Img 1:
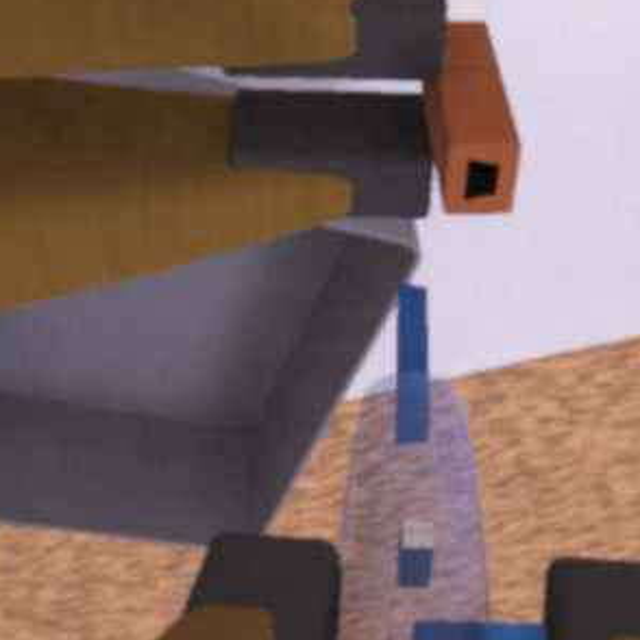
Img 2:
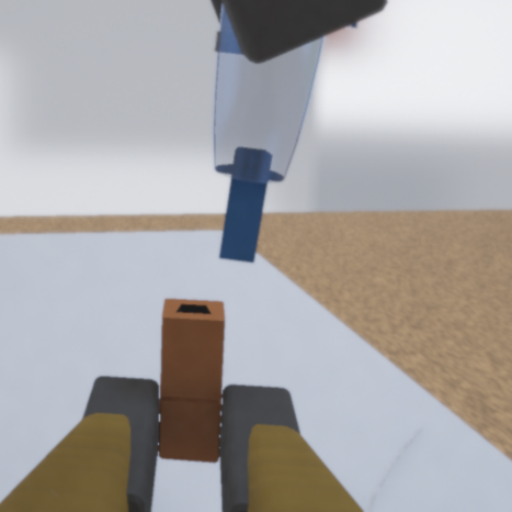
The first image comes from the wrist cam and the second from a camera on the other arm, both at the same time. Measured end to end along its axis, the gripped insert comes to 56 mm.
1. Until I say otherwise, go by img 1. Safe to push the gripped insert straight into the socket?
Not yet. Swing the gripped insert's tail end 6 deg right and 4 deg towards the camera, pivoting on its tip. Move the gripped insert 8.8 mm right and 3.7 mm towards the camera. Then guide it straight in.
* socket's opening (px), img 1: (481, 179)
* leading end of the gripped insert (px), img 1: (412, 297)
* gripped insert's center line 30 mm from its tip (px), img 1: (412, 605)
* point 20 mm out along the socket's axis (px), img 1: (514, 325)
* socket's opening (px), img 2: (193, 308)
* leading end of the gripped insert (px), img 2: (235, 257)
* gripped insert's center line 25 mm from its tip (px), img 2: (265, 67)
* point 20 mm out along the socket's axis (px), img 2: (198, 179)
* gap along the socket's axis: 11.1 mm
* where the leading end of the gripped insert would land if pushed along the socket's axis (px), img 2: (231, 334)
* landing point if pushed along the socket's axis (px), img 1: (402, 220)
